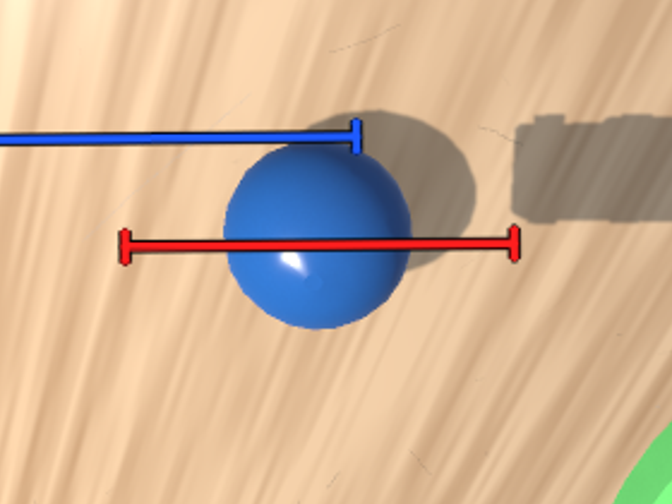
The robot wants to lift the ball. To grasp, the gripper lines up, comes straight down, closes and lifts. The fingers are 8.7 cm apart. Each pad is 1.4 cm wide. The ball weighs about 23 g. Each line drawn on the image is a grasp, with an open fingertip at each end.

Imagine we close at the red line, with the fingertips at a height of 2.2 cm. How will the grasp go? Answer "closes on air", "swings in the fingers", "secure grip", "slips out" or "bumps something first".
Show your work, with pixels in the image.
Open fingertips: [125, 246] and [514, 243]
Way in: clear.
The fingers overlap it by 2.0 cm from their tips.
Width at the pads: 4.1 cm
Once gripped, the pads press on it about 10° from head-on.
Weight: about 23 g
Center of mass: [318, 235], 0.2 cm horizontally from the middle of where it's gripped
The pads can hold that.
Answer: secure grip
